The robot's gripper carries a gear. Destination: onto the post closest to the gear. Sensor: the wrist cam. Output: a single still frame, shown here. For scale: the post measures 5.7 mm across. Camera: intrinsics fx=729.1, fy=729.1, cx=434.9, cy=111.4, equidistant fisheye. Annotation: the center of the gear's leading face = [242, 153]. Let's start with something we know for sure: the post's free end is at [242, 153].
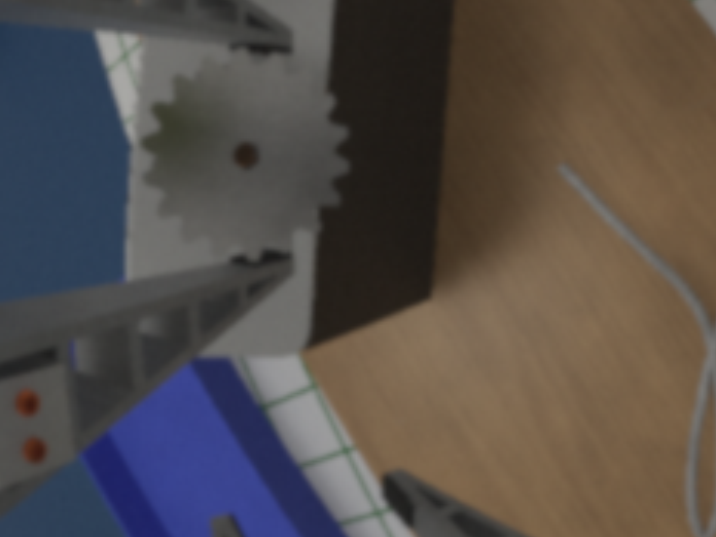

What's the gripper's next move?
It's lined up and straight, so guide it straight on.
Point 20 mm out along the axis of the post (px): [251, 158]
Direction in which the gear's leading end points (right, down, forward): [-0.35, 0.01, 0.94]
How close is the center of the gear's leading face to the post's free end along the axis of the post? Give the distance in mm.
Can't tell exactly when looking along the axis: about 0 to 7 mm. A side view would help.
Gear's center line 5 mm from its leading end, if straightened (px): [244, 154]
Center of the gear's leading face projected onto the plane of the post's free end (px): [242, 153]
